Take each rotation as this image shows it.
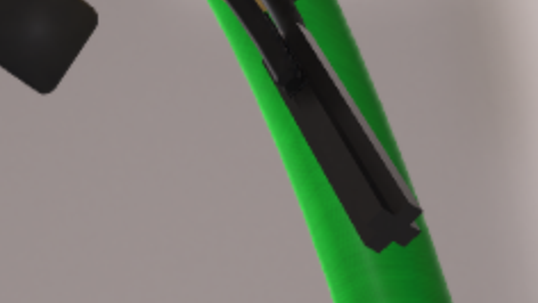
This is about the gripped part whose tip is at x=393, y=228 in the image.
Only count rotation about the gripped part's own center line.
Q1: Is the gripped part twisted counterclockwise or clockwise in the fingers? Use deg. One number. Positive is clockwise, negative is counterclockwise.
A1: -8
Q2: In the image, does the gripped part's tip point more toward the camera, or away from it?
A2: toward
